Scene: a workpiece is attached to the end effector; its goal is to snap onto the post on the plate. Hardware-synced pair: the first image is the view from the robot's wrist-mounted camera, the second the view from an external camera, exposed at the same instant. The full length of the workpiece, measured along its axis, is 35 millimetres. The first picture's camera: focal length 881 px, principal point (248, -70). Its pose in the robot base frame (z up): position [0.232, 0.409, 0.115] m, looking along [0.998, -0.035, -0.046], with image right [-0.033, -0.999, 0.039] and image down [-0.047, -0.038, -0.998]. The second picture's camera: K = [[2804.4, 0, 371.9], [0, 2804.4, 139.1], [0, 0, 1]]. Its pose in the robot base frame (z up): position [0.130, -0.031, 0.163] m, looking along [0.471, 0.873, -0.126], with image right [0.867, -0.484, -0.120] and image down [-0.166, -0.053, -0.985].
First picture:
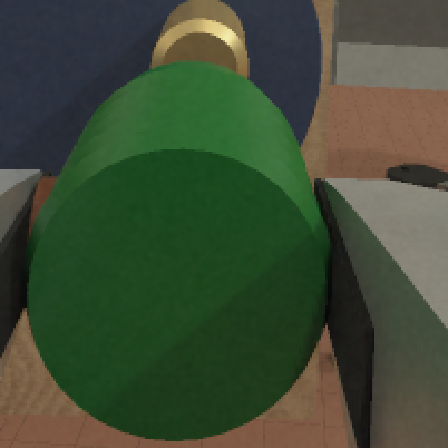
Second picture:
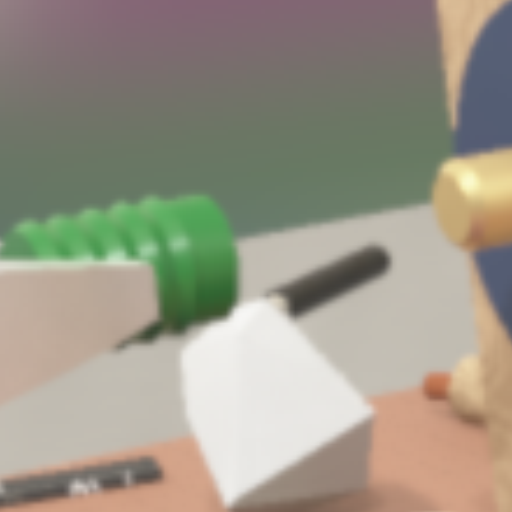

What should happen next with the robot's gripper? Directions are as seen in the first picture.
It's lined up and straight, so push it straight on.
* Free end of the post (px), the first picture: (199, 70)
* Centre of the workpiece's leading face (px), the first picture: (190, 156)
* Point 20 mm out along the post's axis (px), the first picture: (196, 97)
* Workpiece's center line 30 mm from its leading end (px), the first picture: (180, 265)
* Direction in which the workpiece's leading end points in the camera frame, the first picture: [-0.04, -0.05, 1.00]
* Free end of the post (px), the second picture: (451, 208)
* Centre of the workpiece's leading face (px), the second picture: (211, 258)
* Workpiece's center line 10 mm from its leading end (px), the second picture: (160, 268)
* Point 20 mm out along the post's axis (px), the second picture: (356, 227)
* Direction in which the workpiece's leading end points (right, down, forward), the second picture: [0.86, -0.17, 0.48]
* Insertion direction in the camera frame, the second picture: [0.87, -0.17, 0.47]
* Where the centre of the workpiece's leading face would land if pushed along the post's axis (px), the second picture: (451, 208)
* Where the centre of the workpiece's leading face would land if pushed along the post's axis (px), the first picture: (199, 70)
